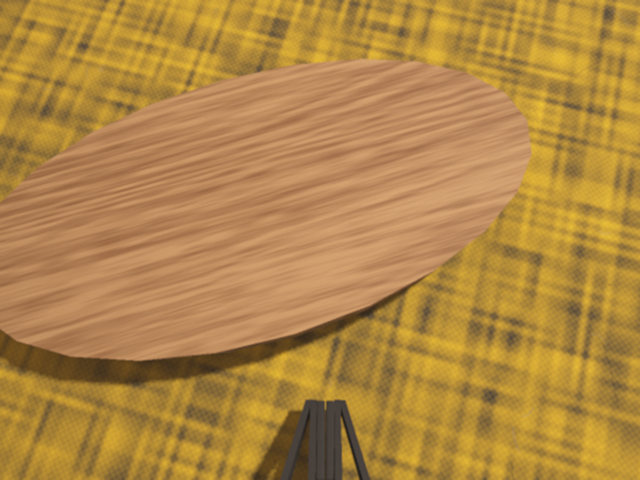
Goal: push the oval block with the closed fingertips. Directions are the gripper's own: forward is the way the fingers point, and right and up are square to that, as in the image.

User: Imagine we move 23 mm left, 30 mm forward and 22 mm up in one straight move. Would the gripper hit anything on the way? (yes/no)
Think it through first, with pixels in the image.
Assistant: Path of the gripper's tip: (325, 403) to (250, 272)
Height above the table: 7 mm to 7 mm
After 19 mm, a finger hits the oval block at (272, 340).
Answer: yes
